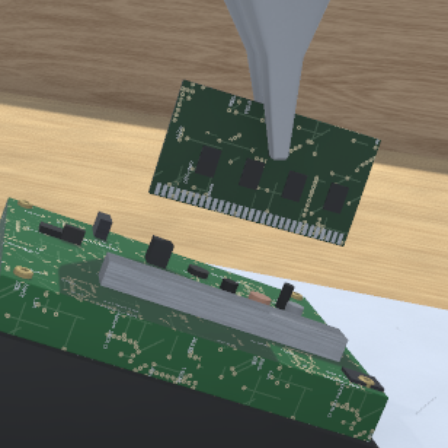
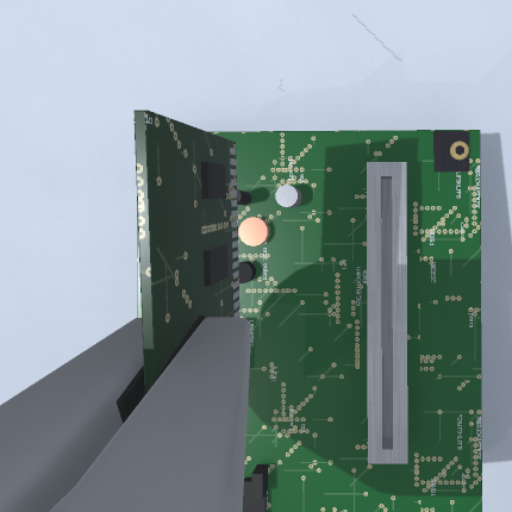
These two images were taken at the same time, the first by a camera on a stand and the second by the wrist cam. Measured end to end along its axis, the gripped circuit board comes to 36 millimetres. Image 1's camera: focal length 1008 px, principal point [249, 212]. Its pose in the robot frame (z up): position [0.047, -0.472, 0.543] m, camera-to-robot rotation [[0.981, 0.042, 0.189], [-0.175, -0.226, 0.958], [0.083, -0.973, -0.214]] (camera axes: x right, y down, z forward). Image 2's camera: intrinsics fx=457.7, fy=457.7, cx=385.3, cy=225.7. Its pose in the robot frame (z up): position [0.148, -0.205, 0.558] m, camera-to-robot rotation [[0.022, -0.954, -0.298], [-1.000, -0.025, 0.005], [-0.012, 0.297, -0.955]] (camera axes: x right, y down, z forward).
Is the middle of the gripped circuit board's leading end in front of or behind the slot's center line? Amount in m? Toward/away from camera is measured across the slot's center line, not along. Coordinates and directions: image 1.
Behind, 0.0306 m

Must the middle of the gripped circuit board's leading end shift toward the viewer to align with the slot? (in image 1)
Yes

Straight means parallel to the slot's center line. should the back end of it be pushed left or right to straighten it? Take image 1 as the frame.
right

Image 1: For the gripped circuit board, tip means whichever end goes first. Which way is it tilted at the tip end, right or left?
right

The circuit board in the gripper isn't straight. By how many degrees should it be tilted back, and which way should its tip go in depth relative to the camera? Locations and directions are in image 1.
3°, tip toward the camera

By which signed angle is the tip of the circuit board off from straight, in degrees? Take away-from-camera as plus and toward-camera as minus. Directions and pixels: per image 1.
+3°
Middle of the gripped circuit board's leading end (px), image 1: [248, 220]
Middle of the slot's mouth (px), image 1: [230, 296]
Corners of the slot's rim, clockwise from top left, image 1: [121, 259], [330, 329], [333, 332], [121, 261]
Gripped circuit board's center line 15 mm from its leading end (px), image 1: [263, 174]
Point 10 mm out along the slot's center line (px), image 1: [243, 264]
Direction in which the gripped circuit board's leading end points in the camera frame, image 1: [-0.31, 0.93, 0.19]
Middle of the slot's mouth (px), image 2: [387, 312]
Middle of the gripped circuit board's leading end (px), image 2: [235, 302]
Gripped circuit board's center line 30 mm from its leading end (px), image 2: [169, 355]
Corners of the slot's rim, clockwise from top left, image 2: [381, 177], [391, 177], [393, 448], [382, 448]
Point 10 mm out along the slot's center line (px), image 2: [386, 321]
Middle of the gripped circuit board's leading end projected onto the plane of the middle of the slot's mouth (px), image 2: [260, 290]
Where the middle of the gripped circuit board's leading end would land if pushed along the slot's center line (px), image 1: [227, 271]

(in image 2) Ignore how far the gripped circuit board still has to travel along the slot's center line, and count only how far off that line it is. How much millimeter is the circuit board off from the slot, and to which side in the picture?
30.4 mm to the left

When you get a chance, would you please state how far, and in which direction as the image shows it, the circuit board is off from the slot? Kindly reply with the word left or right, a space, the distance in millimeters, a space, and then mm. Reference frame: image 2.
left 30.4 mm
